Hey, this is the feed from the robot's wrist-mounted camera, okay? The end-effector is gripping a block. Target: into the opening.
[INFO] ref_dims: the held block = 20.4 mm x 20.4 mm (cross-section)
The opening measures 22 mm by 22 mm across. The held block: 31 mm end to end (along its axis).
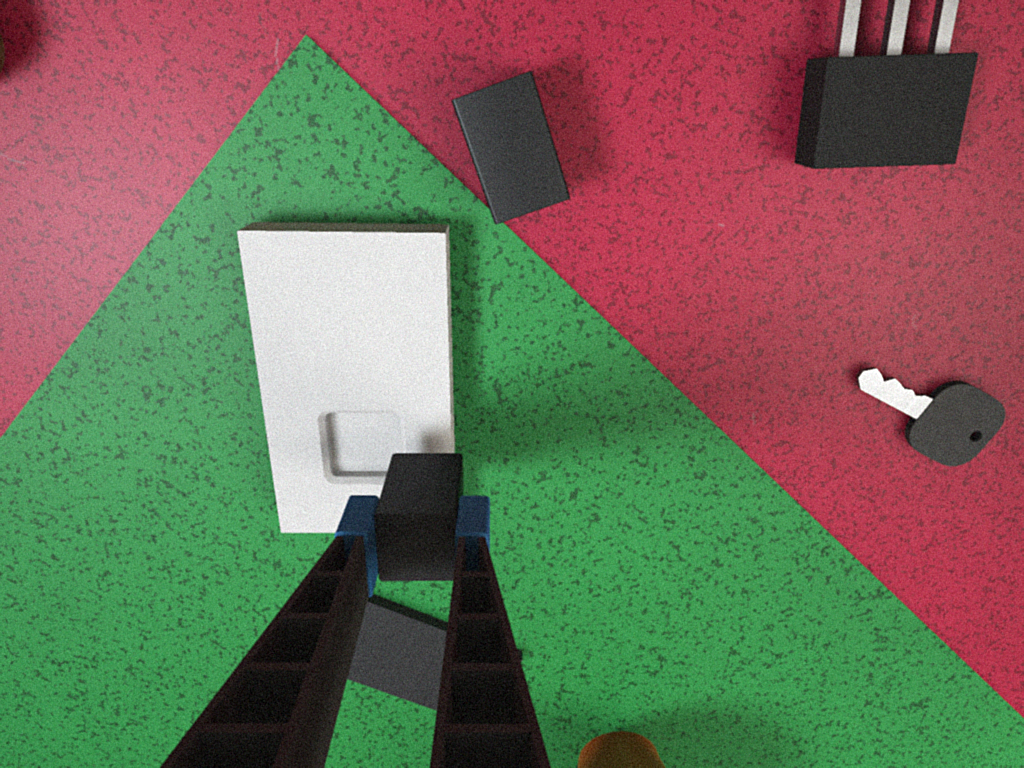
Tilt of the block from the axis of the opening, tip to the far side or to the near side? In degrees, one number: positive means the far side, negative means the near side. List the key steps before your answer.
If it were straight, the block would be seen about 32° from end-on
It's seen about 31° from end-on
Its tail end leans 32 - 31 = 1° to the near side, so its tip points to the far side
=> 1

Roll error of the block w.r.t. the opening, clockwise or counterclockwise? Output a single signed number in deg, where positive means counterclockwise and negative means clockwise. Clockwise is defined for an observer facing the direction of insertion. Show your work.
Across its tip, its midline runs from x=393, y=483 to x=463, y=483
Matched to the opening, that would run from x=393, y=483 to x=463, y=483
So it's rolled about 0°
=> 0

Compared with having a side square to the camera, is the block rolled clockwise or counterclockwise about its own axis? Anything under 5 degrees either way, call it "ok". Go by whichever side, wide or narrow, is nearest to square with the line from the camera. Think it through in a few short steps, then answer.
Across its tip, its midline runs from x=393, y=483 to x=463, y=483
Square to the camera, that would run from x=393, y=478 to x=463, y=488
So it's rolled about 11° counterclockwise
=> Counterclockwise
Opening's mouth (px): x=363, y=448
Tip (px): x=428, y=483
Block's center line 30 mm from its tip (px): x=417, y=545
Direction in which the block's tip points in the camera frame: [-0.03, -0.38, 0.93]
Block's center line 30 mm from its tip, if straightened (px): x=416, y=547
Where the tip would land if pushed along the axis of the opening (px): x=432, y=464
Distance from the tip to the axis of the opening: 21.3 mm
